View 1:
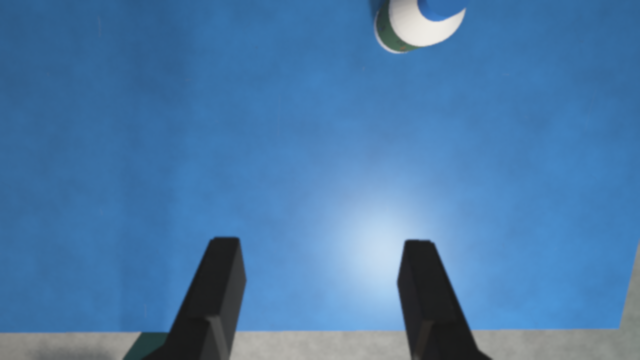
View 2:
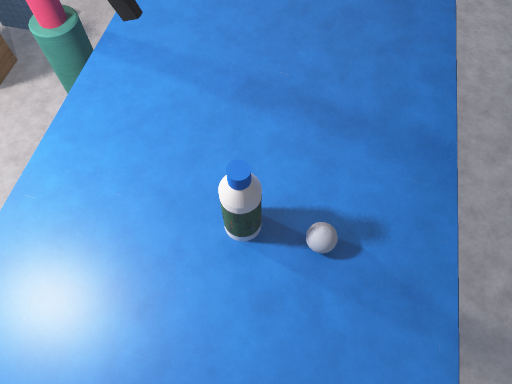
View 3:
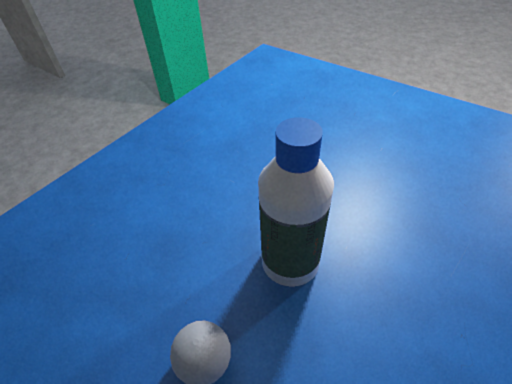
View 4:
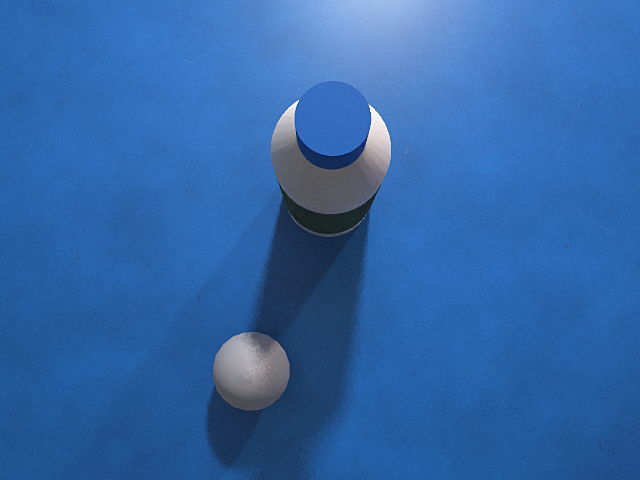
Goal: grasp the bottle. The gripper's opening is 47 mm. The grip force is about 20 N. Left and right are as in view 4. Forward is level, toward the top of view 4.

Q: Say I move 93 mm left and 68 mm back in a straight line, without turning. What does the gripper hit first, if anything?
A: Nothing
